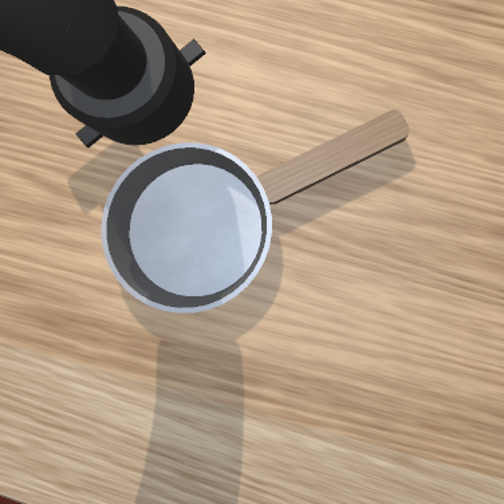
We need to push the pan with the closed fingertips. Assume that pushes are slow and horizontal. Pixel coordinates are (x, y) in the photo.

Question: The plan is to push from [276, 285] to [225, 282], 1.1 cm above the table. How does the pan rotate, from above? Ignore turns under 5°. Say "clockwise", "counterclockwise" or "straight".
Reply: clockwise
